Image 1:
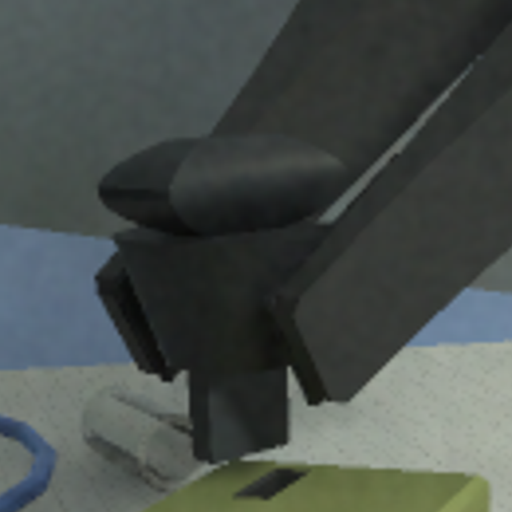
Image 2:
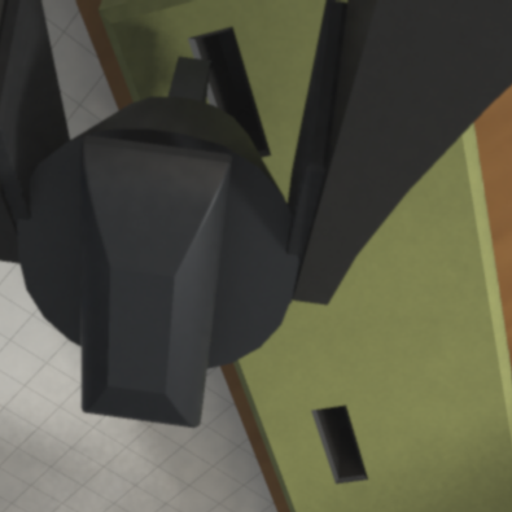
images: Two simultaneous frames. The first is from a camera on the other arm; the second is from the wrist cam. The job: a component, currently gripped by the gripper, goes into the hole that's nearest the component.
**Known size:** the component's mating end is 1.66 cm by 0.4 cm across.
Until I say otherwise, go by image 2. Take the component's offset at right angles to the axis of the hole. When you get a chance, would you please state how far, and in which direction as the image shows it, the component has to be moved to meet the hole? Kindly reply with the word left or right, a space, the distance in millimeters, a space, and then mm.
right 4.8 mm
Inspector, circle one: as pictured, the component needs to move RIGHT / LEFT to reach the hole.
Right
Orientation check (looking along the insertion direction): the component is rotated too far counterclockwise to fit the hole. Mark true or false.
False
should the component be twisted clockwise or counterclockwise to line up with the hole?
counterclockwise
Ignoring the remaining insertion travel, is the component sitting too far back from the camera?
Yes.
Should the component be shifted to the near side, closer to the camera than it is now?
Yes
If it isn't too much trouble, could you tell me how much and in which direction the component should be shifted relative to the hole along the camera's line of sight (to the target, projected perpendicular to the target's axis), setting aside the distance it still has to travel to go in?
1.4 mm toward the camera
